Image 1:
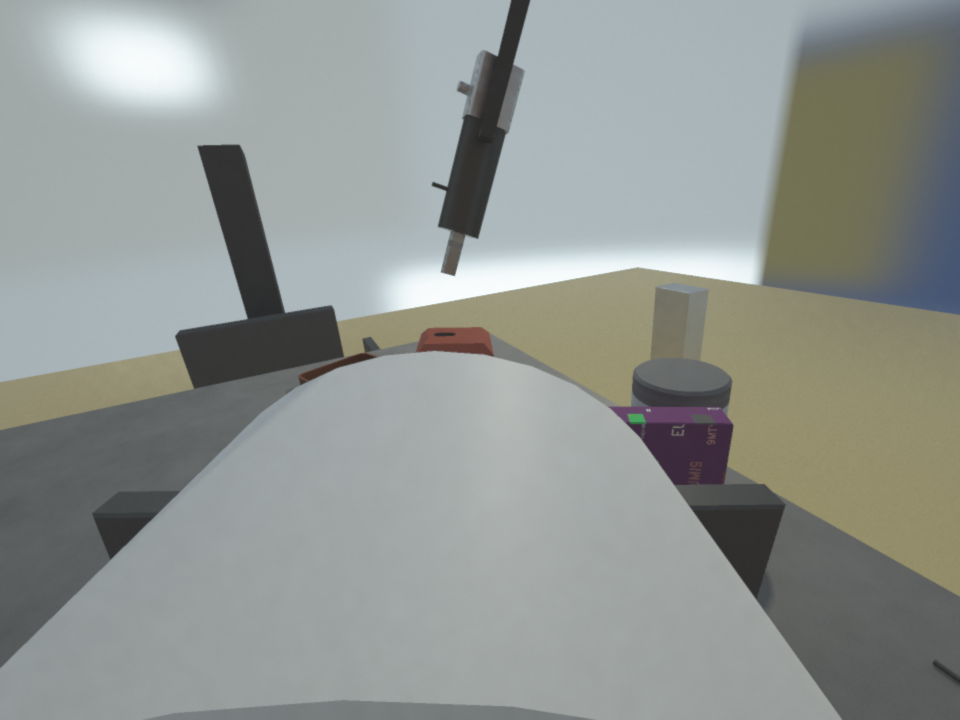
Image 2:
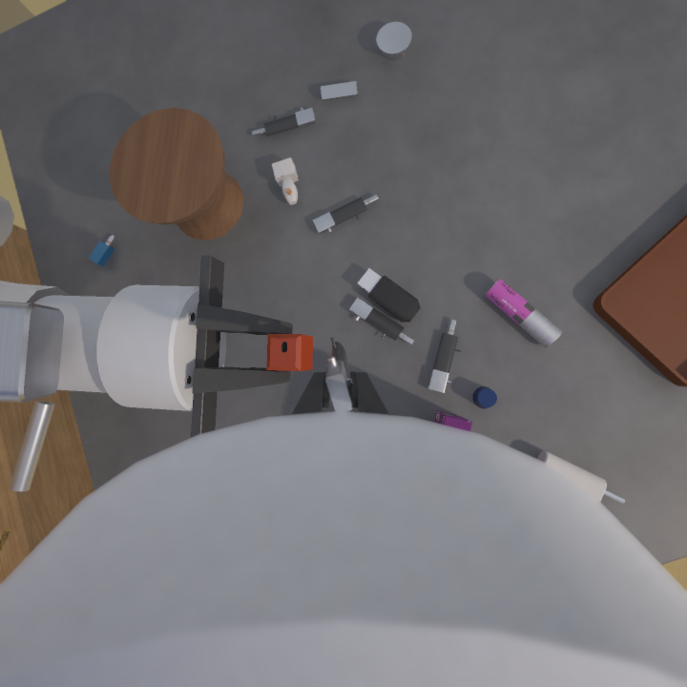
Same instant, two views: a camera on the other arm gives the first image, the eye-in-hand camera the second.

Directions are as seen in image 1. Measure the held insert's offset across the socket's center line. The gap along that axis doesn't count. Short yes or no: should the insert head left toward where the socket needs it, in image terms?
Yes
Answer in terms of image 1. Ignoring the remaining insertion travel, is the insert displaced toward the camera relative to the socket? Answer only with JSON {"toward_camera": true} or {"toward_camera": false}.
{"toward_camera": false}
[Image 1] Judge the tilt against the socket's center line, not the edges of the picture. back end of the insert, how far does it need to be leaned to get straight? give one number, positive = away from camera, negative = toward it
-8°
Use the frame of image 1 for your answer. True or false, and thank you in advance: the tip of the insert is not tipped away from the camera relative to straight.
True
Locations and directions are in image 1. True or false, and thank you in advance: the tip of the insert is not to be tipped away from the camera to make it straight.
False
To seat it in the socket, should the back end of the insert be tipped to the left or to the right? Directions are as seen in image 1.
left
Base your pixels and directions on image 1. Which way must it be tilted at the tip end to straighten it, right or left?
right
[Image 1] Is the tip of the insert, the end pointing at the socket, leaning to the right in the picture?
No
